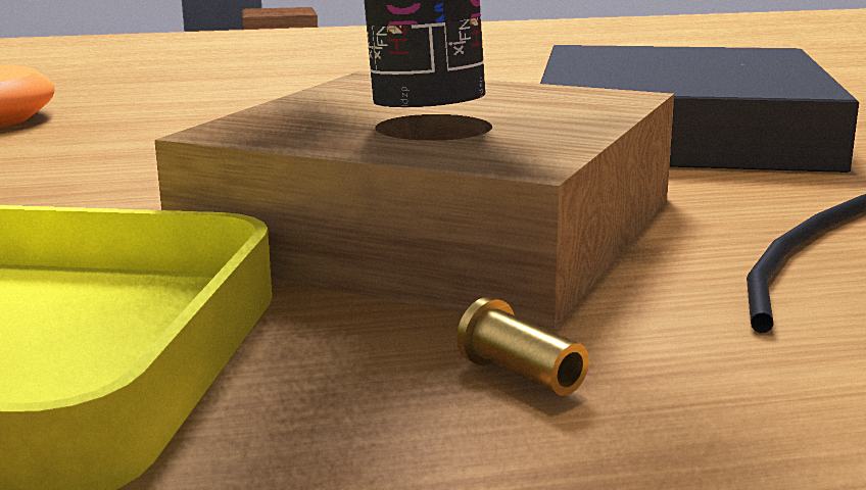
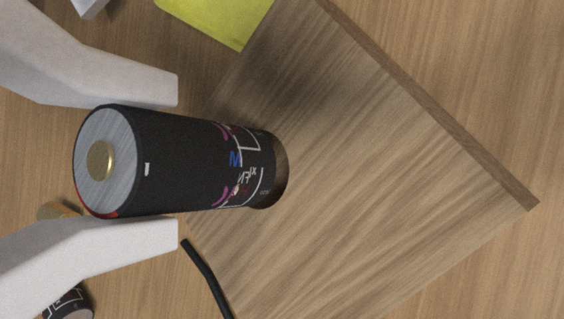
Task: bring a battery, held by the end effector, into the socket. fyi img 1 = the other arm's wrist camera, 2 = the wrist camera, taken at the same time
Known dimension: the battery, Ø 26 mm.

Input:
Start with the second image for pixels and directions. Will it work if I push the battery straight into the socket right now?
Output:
Not yet. Tilt the battery's tail end 5° farther from the camera, pivoting on its tip. Shift the battery 0.9 mm down in the image. Then guide it straight in.
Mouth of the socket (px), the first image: [433, 126]
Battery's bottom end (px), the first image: [429, 99]
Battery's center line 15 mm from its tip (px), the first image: [424, 33]
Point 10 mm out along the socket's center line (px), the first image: [433, 84]
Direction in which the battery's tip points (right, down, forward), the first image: [0.07, 0.96, 0.27]
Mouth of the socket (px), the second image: [257, 169]
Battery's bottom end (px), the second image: [244, 166]
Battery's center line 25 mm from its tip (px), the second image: [187, 164]
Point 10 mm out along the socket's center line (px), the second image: [236, 169]
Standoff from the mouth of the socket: 6.5 mm
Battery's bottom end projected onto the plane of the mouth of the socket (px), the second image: [257, 166]
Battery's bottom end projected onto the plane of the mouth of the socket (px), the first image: [429, 126]
